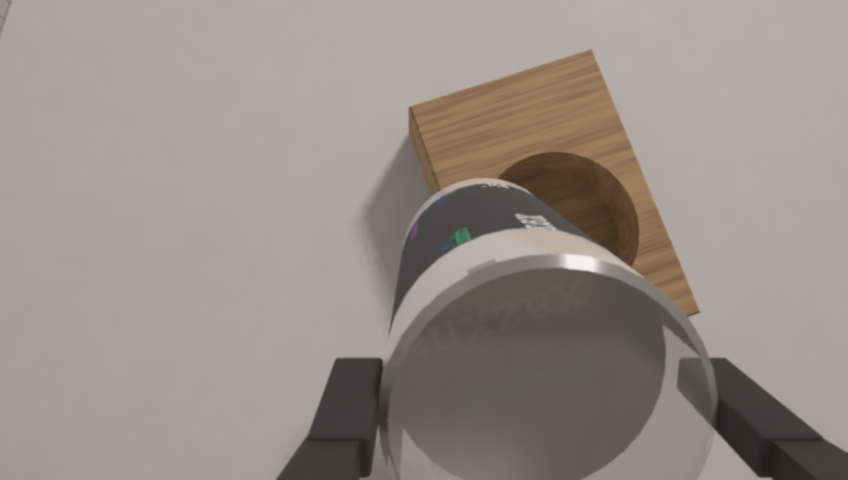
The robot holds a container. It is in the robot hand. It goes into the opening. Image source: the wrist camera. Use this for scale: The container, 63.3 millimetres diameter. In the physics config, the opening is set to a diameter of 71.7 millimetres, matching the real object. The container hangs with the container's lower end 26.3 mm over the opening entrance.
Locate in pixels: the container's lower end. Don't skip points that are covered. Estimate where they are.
(481, 257)

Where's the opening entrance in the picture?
(559, 229)

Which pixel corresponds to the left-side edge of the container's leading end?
(407, 256)

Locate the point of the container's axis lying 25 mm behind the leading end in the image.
(488, 272)

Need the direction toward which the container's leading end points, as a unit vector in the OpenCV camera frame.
[0.00, -0.20, 0.98]

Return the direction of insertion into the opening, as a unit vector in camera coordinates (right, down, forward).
[-0.02, 0.17, 0.98]

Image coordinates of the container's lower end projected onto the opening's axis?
(574, 216)

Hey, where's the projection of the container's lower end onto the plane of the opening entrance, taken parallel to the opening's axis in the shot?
(474, 266)

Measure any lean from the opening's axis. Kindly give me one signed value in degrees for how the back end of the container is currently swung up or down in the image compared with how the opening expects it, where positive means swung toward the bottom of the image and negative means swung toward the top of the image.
+21°

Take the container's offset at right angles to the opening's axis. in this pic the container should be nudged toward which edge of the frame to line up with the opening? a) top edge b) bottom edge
a

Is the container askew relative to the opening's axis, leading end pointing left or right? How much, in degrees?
right, 1°

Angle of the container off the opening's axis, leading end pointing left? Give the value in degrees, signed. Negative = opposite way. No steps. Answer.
-1

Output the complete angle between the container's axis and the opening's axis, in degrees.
21°
